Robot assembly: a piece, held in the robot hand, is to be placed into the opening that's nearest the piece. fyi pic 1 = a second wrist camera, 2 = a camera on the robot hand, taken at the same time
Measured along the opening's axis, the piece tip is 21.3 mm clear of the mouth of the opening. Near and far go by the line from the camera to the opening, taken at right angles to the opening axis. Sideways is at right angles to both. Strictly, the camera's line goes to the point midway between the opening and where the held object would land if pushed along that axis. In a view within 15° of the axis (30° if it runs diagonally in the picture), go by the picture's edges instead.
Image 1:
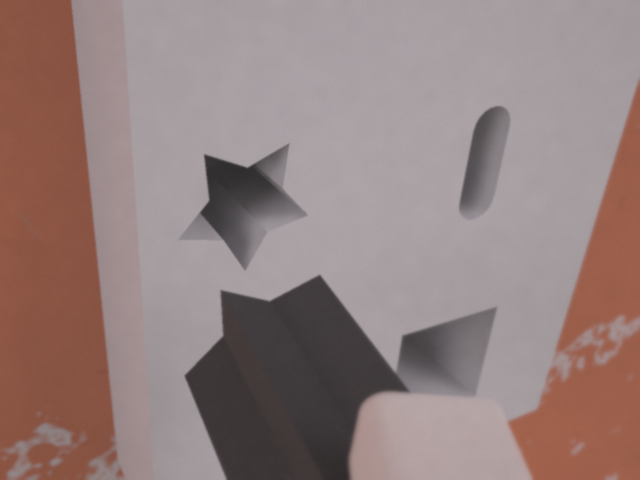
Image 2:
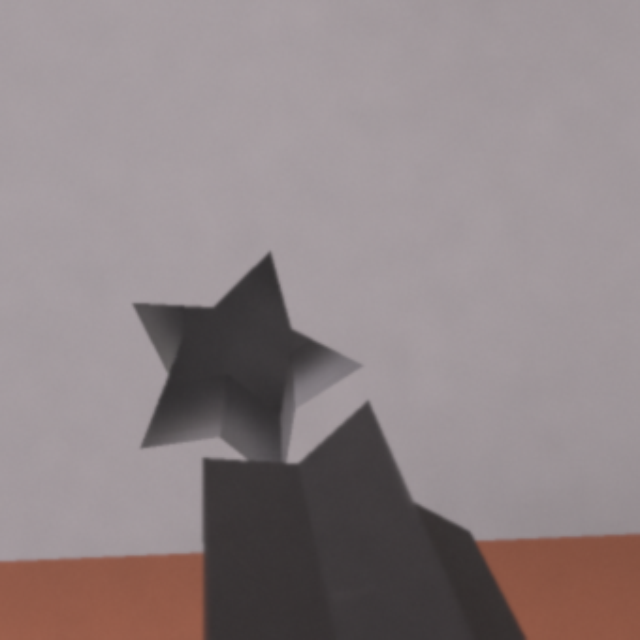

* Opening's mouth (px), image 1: (246, 206)
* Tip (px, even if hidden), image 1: (262, 333)
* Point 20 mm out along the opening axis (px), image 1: (312, 271)
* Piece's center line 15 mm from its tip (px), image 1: (311, 419)
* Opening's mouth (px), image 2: (237, 371)
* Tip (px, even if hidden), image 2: (322, 529)
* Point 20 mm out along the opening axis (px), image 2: (229, 427)
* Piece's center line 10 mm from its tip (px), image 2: (337, 592)
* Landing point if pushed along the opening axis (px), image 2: (313, 450)
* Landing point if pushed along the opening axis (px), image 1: (199, 253)

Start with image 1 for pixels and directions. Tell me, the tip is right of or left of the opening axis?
Left

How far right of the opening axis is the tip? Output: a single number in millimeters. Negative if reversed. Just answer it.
-10

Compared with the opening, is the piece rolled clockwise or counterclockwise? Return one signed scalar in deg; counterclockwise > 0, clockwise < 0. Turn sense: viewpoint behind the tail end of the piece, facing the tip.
-1.7

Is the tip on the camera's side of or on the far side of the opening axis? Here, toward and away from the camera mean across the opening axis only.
Far side

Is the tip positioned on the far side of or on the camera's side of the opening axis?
Far side

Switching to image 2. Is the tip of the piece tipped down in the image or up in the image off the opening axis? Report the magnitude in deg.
4.5° up

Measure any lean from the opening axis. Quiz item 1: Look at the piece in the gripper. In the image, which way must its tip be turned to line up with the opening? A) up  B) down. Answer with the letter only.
B
